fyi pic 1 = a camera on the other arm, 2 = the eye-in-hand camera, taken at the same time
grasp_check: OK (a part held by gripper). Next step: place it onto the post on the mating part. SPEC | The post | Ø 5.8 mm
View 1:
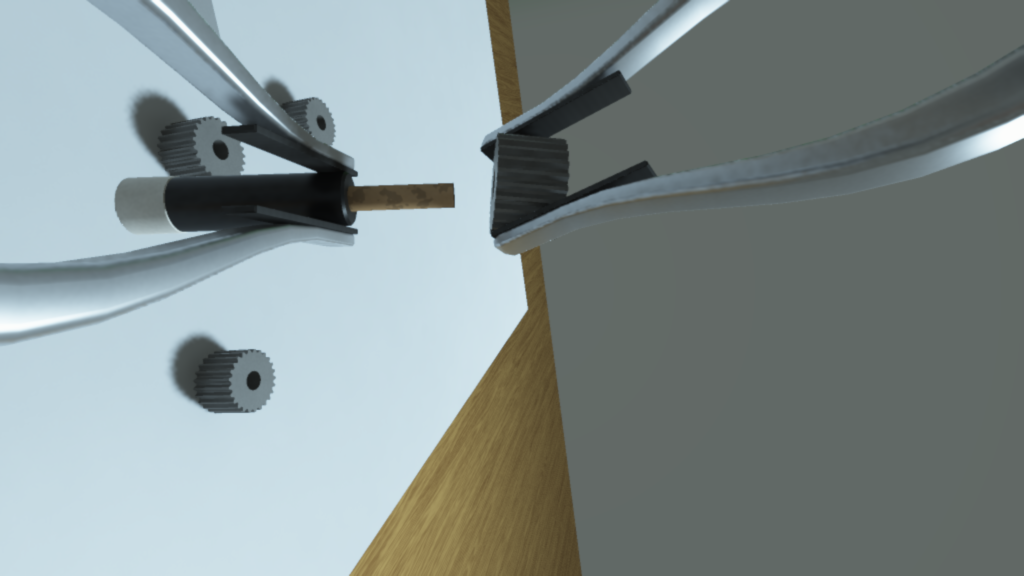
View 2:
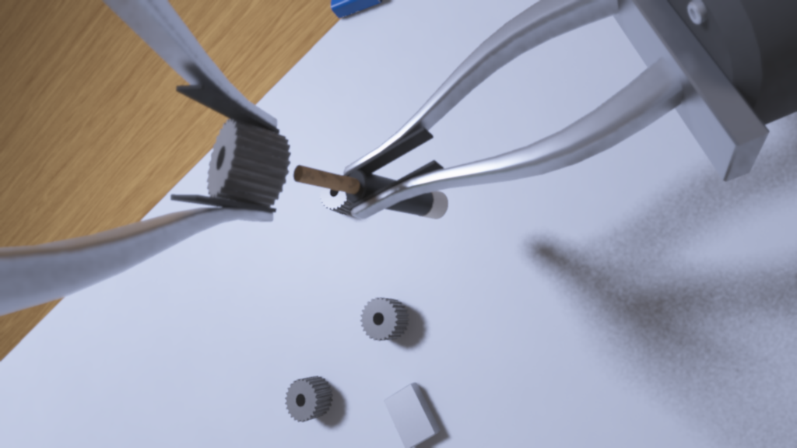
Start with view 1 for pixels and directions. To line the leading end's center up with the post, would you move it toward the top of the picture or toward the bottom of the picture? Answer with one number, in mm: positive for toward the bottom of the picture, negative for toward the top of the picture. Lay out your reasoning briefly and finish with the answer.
Leading end at (493, 184), post at (454, 195)
Gap along the axis ≈ 9.4 mm
Pushed straight on, it lands at (453, 185)
Its miss has a component of 9.4 px toward the top of the picture
Scale that way ≈ 4.33 px/mm
Offset = 9.4 / 4.33 = 2.2 mm
Answer: 2.2

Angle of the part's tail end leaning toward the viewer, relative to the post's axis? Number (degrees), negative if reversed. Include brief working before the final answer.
If it were straight, the part would be seen about 91° from end-on
It's seen about 93° from end-on
Its tail end leans 93 - 91 = 2° away from the viewer, so its leading end points toward the viewer
Answer: -2

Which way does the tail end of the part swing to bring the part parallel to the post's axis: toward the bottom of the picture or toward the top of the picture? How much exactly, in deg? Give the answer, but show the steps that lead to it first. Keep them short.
Leading end at (493, 184)
10 mm back along its center line: (535, 188)
If it were straight, that would be at (535, 183)
The difference has a component of 5.0 px toward the bottom of the picture
At about 4.3 px/mm, that's 5.0 / 4.3 = 1.2 mm
Its tail end leans asin(1.2 / 10) = 7° that way, so its leading end points toward the top of the picture
Answer: 7 deg up
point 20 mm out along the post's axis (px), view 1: (538, 192)
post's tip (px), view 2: (297, 173)
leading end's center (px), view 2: (273, 172)
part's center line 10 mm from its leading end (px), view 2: (240, 163)
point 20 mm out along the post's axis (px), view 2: (238, 159)
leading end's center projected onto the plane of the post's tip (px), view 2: (299, 178)

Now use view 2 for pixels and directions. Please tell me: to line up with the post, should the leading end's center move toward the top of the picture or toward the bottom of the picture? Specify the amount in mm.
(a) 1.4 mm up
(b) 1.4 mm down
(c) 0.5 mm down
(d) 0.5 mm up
a

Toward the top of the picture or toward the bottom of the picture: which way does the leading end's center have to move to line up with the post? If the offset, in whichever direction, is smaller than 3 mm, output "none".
none

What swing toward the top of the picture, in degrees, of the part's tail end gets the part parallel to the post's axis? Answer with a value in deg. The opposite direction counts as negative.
-3

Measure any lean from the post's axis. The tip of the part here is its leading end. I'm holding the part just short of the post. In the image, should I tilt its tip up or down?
Up
